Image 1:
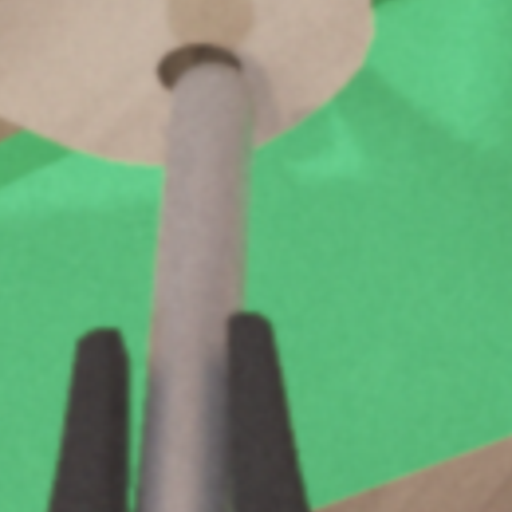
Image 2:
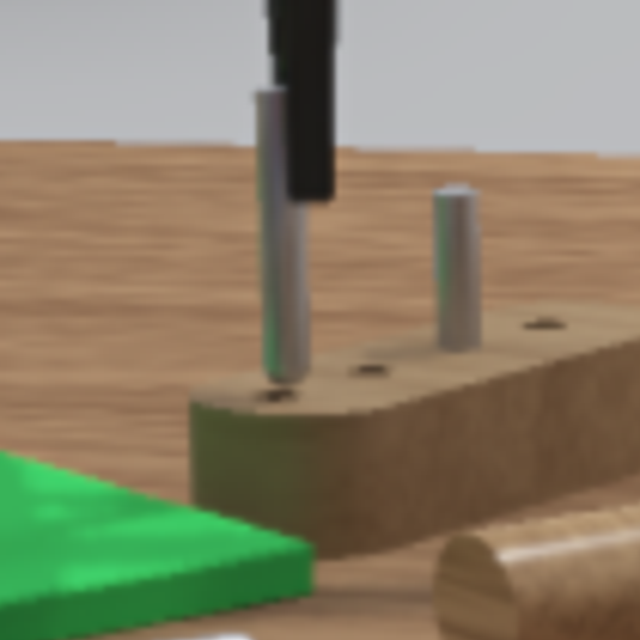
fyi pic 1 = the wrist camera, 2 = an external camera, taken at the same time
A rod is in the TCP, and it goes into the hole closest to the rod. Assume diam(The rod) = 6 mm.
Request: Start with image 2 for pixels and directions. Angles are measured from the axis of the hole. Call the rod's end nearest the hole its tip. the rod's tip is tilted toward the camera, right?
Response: yes
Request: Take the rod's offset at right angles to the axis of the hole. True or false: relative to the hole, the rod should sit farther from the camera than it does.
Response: True
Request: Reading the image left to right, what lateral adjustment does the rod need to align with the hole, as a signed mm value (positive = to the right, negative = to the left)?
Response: -1.4 mm
